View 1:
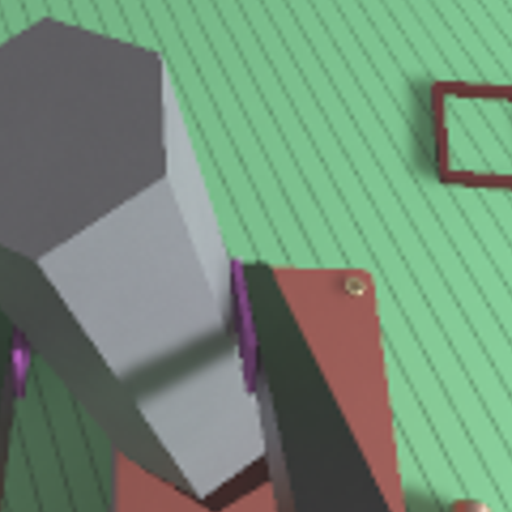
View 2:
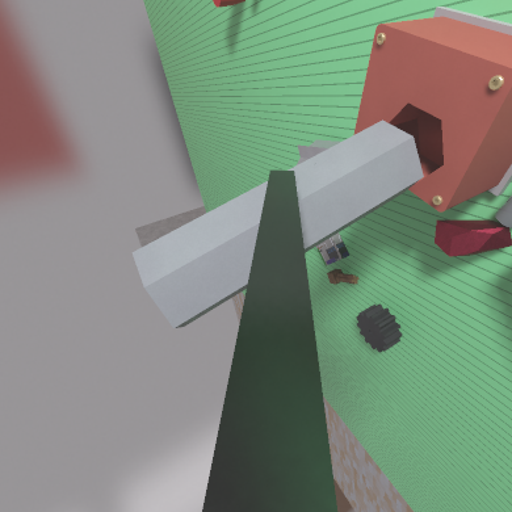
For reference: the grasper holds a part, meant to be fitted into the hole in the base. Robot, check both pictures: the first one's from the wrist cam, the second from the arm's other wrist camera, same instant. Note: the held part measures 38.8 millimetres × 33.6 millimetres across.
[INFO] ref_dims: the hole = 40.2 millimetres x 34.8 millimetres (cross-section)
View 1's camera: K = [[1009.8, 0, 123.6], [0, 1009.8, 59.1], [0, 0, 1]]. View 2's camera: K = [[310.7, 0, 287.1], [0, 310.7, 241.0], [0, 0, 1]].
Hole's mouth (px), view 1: (212, 425)
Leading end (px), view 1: (195, 410)
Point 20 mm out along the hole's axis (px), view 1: (217, 398)
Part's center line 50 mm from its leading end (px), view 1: (153, 332)
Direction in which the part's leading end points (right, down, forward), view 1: [0.22, 0.58, 0.79]
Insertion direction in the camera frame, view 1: [0.01, 0.59, 0.80]
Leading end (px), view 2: (393, 158)
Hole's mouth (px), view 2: (411, 145)
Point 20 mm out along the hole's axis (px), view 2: (382, 155)
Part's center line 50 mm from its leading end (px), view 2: (311, 204)
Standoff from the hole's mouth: 10.7 mm
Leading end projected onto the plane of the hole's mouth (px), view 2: (408, 152)
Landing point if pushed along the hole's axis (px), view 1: (194, 424)
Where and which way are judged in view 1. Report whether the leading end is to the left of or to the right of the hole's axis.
Left
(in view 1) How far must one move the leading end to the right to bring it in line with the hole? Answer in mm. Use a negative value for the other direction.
4.4
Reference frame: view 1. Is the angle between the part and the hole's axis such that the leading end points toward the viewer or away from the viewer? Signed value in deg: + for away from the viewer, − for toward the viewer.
3
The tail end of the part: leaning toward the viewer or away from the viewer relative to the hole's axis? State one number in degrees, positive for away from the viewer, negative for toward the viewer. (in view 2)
8
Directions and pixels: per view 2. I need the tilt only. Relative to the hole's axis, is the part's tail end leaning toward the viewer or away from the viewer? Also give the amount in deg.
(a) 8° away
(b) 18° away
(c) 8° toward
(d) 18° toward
a
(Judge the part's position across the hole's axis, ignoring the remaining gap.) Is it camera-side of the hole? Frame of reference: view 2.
No.
